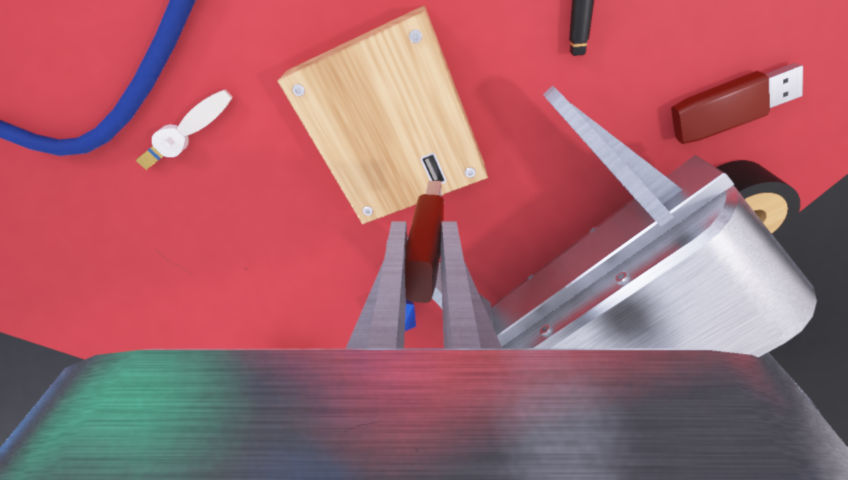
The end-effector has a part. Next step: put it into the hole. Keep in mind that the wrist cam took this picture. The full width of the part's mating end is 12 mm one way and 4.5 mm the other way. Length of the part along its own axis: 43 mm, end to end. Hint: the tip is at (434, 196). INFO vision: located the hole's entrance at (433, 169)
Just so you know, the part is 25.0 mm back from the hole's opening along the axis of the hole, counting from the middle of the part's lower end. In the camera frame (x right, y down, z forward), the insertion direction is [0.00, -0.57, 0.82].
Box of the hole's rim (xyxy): [421, 154, 445, 184]
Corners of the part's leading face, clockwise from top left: (428, 180), (441, 180), (441, 211), (428, 210)
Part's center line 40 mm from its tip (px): (419, 275)
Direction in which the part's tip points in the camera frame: [0.12, -0.61, 0.78]
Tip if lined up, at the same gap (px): (434, 201)
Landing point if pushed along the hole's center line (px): (433, 164)
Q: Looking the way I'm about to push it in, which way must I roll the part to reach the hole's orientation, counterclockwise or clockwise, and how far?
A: Counterclockwise, 23.0°.
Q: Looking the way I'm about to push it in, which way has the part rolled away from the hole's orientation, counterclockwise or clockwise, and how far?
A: Clockwise, 23.0°.
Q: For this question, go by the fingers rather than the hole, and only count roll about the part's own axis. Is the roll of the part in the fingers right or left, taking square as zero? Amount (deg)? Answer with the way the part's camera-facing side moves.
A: Left, 0.2°
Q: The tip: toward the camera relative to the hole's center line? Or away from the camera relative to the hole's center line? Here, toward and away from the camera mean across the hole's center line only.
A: Toward
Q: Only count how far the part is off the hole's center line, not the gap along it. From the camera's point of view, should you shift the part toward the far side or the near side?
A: The far side
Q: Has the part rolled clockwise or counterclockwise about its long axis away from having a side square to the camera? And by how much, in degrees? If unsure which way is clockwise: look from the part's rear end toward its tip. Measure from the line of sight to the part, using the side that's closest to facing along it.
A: Counterclockwise, 8.5°
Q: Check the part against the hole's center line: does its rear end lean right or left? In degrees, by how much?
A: Left, 6.9°
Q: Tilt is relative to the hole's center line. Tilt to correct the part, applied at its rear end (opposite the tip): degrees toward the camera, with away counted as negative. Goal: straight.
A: 3.2°
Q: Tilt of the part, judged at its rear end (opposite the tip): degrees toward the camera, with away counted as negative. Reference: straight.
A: -3.2°
